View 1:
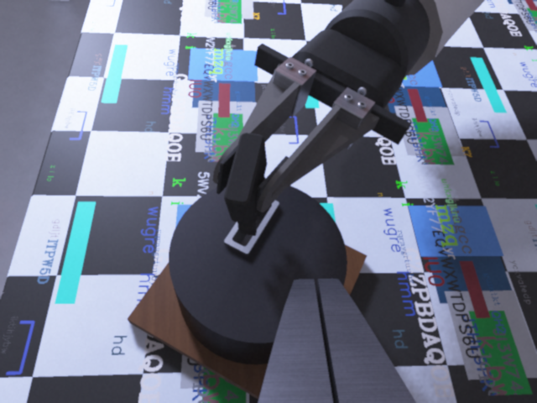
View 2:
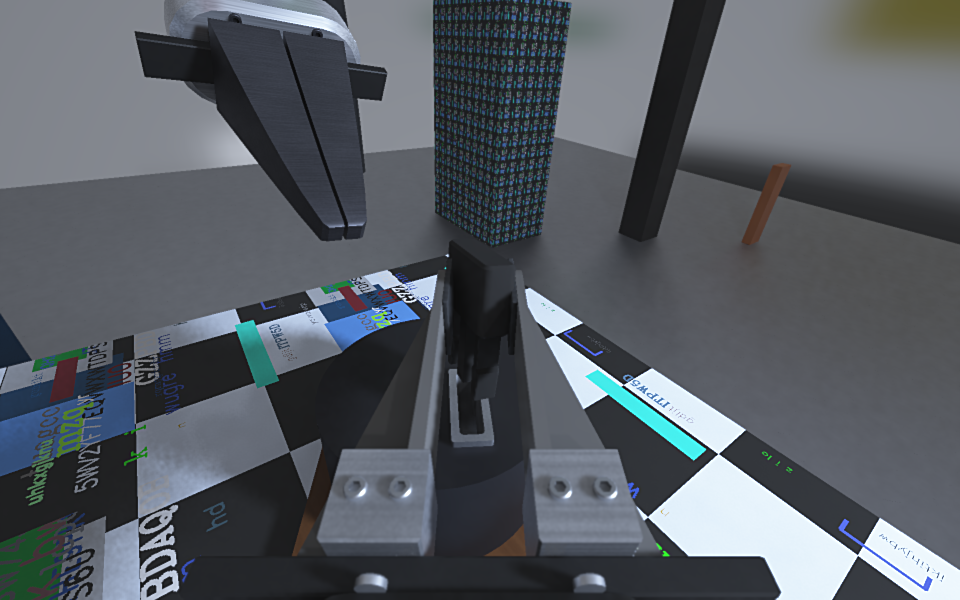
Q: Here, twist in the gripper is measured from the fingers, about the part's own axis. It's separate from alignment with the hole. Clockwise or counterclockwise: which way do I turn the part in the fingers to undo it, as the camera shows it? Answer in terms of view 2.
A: clockwise
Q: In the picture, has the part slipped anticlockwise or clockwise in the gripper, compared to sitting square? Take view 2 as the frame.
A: anticlockwise
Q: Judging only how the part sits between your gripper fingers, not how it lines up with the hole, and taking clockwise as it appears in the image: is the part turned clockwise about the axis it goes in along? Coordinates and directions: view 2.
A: No
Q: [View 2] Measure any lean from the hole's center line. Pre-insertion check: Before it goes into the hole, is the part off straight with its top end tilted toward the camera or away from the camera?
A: Its top end is tilted 11° away from the camera.
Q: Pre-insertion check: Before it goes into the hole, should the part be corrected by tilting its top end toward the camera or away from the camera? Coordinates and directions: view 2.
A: Its top end should be tilted 11° toward the camera.
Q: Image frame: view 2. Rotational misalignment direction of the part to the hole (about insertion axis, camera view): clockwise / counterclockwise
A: counterclockwise
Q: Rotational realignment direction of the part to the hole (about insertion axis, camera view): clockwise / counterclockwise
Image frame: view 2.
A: clockwise
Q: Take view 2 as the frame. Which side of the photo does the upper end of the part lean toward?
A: The right.
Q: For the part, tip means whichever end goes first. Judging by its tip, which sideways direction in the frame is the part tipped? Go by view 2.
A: Left
